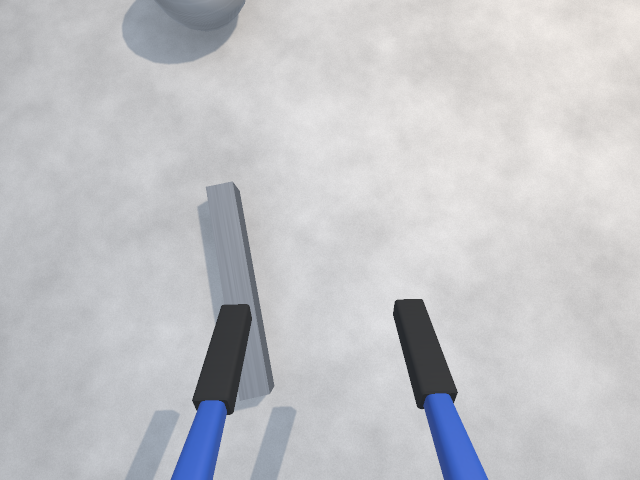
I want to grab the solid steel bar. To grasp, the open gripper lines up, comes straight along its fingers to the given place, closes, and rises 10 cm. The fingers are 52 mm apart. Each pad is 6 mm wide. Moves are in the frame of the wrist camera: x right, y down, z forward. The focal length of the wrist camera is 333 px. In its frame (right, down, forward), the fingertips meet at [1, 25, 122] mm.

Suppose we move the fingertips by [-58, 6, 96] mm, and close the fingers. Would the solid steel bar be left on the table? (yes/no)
no

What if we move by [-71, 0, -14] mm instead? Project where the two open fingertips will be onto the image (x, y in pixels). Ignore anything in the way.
[22, 320] and [182, 315]

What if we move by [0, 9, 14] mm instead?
[258, 324] and [385, 321]

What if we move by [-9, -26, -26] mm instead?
[201, 239] and [382, 233]

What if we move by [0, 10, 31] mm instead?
[265, 319] and [378, 315]
